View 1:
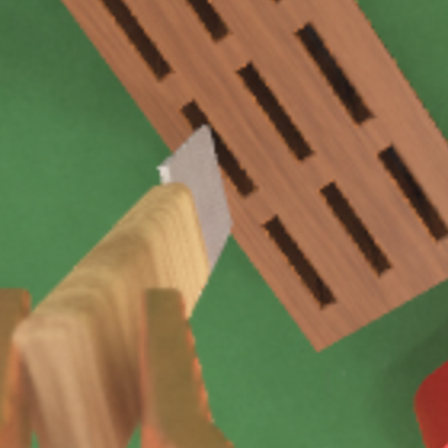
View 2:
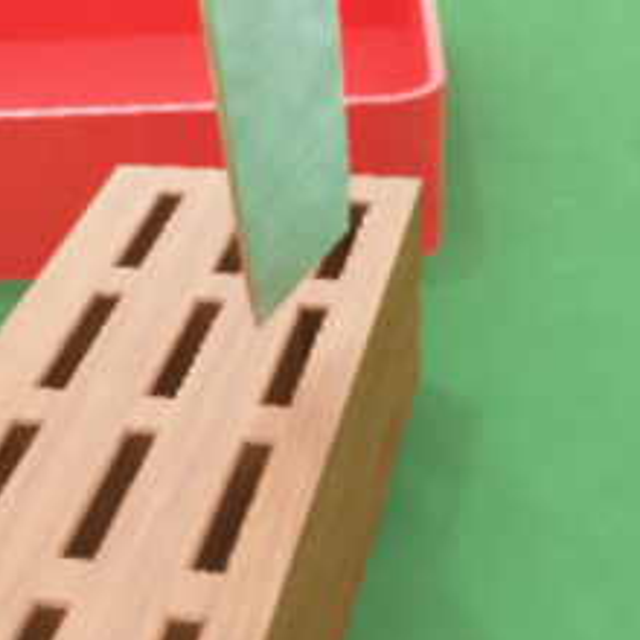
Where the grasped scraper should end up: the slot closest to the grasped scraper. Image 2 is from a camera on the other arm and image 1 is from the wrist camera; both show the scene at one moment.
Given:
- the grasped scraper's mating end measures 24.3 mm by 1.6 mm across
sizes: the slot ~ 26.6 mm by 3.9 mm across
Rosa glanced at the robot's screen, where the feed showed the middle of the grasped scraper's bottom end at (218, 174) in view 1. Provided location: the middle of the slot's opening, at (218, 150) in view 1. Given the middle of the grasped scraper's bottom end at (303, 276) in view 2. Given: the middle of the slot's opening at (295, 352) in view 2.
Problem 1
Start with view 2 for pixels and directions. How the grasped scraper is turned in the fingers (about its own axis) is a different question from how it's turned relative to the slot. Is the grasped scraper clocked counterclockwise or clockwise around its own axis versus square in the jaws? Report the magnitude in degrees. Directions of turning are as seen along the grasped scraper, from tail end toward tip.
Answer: counterclockwise, 14°
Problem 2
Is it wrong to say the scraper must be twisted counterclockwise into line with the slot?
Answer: No
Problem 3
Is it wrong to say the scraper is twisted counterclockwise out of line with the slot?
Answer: Yes
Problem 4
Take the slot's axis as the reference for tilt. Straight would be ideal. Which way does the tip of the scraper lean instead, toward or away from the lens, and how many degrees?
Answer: Away from the lens, 10°
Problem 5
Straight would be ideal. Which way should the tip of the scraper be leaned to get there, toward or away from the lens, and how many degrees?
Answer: Toward the lens, 10°
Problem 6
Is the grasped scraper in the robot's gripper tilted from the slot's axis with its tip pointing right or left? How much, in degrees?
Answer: right, 3°
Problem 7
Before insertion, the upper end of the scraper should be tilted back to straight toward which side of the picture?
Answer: Right
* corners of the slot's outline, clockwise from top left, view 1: (179, 110), (193, 100), (256, 189), (242, 198)
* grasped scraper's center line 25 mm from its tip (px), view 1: (204, 195)
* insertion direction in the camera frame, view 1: [0.09, -0.34, 0.94]
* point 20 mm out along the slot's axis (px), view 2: (286, 216)
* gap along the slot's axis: 10.5 mm
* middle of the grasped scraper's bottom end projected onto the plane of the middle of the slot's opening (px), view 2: (307, 344)
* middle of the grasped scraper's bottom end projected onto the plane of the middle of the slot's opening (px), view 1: (219, 160)
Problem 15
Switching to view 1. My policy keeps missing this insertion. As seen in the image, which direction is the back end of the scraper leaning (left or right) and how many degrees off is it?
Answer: Left, 6 degrees
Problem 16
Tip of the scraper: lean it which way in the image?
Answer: Left
